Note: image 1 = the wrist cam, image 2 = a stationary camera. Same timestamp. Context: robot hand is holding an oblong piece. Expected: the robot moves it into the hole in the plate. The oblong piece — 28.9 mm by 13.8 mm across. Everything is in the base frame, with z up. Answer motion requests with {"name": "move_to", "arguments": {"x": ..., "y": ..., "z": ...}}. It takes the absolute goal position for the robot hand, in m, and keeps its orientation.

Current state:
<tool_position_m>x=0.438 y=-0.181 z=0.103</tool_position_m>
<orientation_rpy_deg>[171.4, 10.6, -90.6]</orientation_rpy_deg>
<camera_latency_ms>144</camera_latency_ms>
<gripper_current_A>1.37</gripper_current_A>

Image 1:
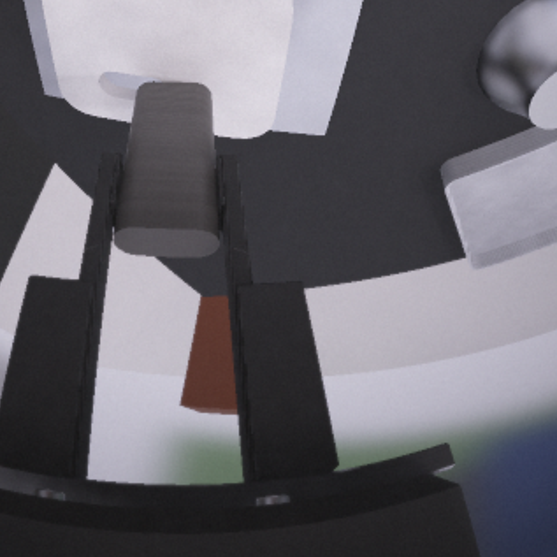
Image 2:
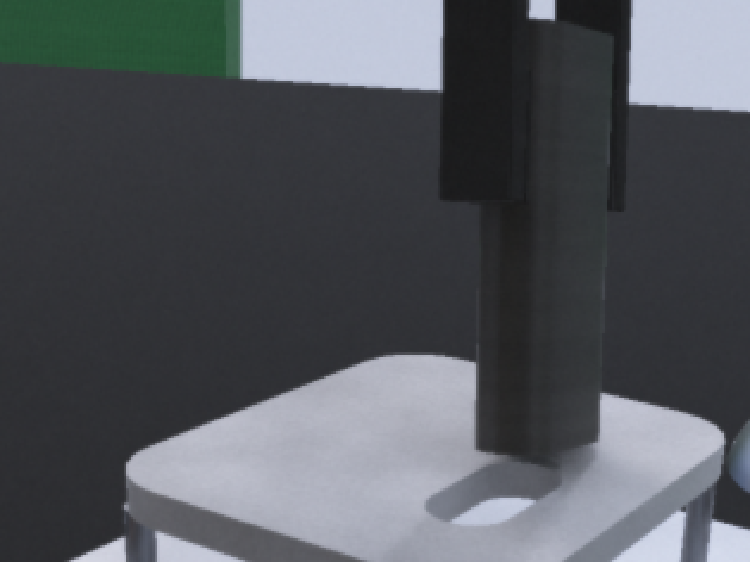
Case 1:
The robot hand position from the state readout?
x=0.438 y=-0.181 z=0.103
